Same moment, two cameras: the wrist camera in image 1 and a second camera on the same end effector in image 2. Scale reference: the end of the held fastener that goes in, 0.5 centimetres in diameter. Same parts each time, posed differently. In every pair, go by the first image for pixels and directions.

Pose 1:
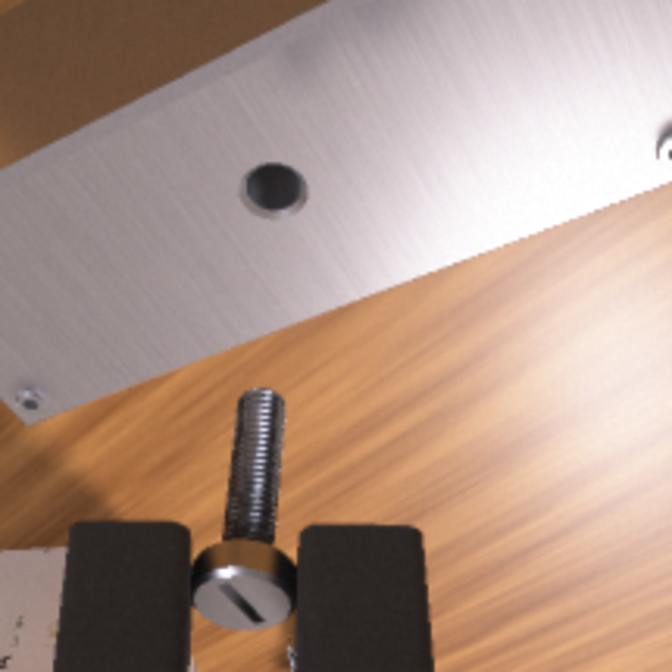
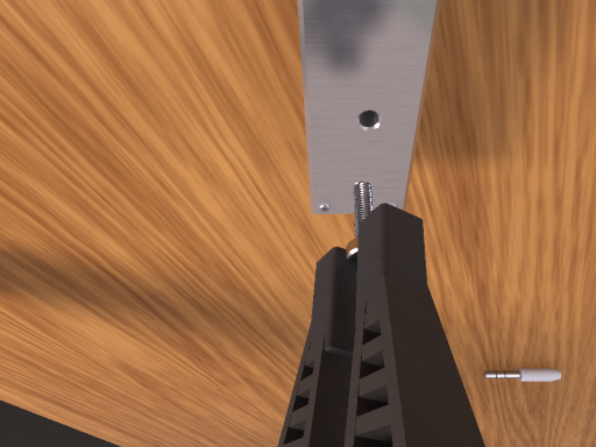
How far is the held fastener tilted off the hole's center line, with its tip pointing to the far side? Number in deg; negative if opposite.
0
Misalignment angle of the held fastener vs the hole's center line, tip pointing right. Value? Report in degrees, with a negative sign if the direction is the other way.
0

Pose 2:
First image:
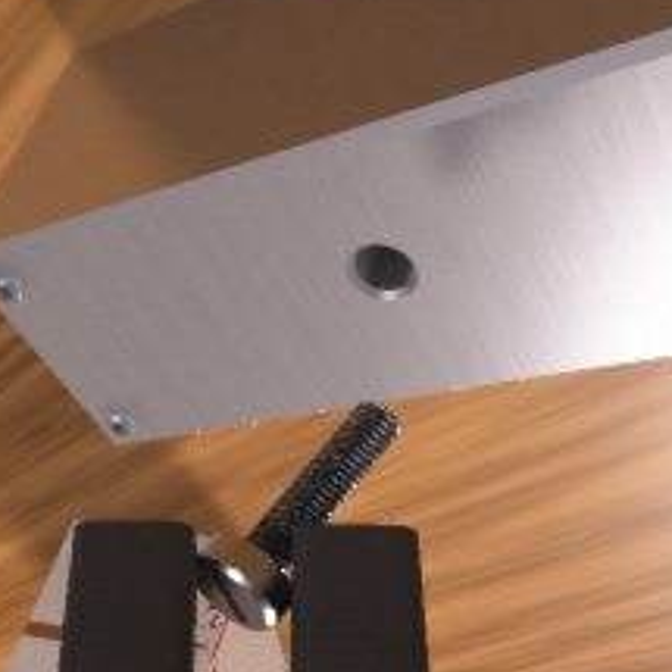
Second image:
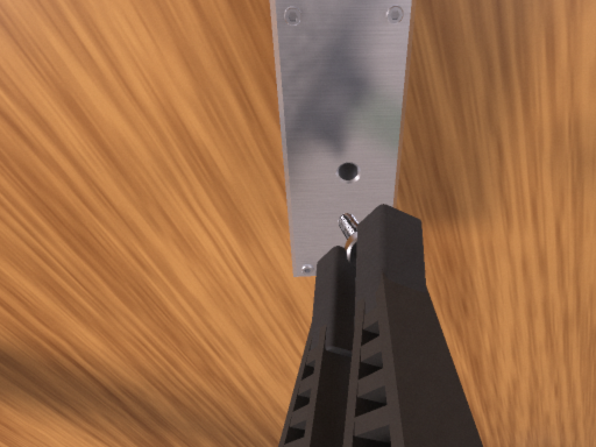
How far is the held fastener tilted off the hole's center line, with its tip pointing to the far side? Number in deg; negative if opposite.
-5
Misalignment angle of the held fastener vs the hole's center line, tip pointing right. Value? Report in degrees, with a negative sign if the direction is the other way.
19

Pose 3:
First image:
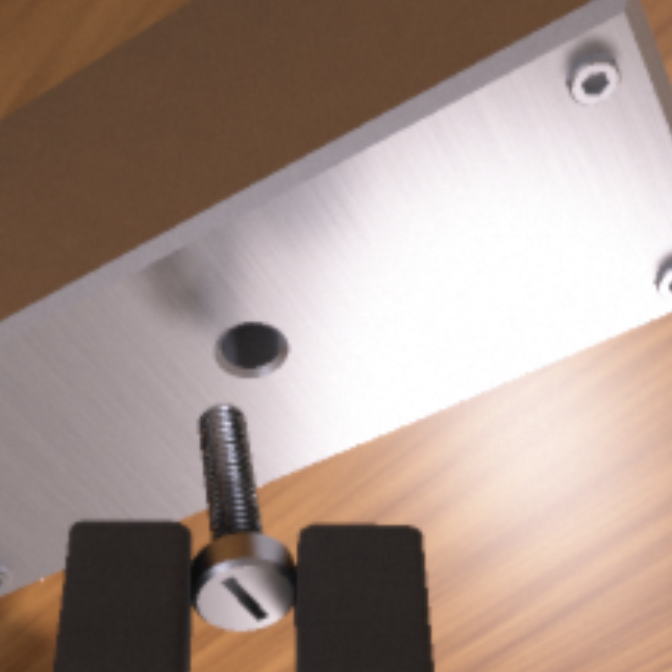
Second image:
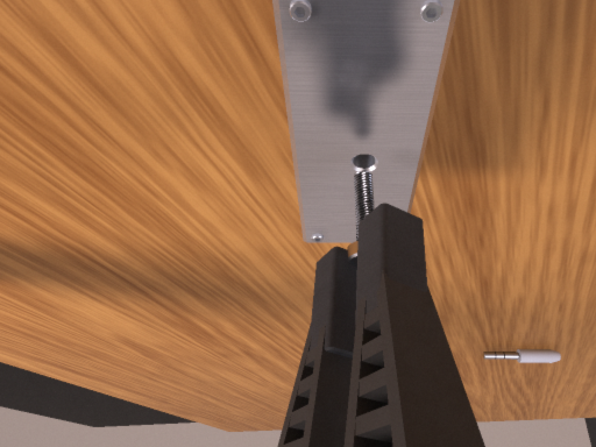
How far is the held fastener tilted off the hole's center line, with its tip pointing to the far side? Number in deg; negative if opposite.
4
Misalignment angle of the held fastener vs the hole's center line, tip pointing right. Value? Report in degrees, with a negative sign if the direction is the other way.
-4

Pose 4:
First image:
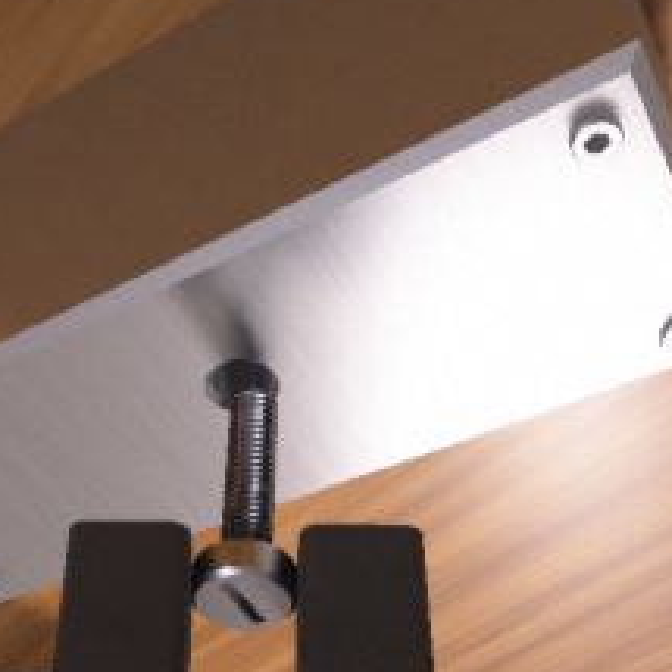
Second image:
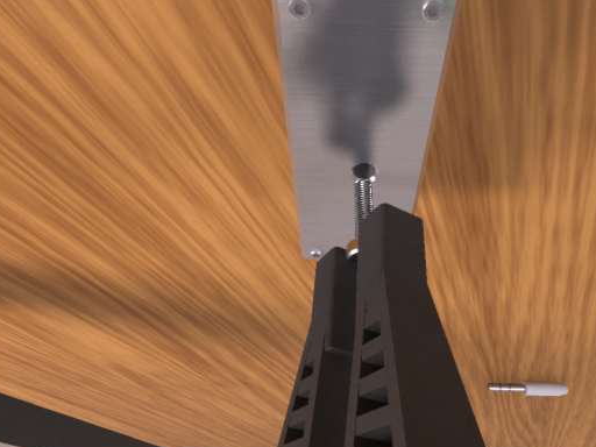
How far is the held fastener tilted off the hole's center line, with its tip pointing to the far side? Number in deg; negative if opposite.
1
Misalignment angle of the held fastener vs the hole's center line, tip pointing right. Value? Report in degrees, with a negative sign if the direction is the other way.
2

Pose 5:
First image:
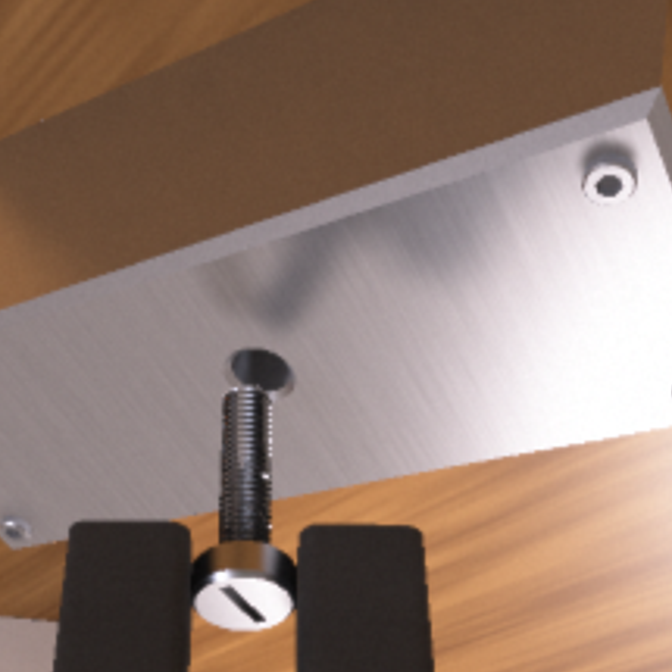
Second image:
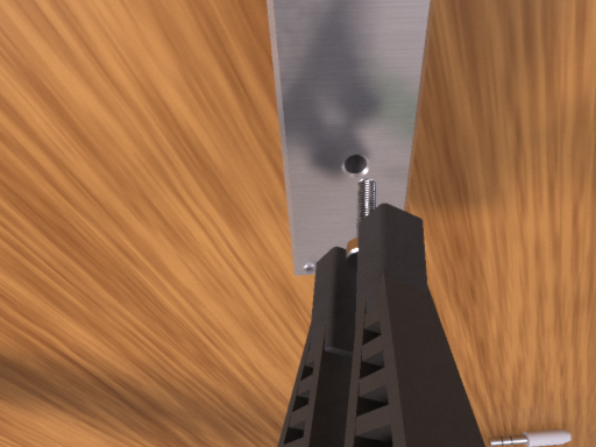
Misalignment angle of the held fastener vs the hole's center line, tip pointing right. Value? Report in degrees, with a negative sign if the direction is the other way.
-12
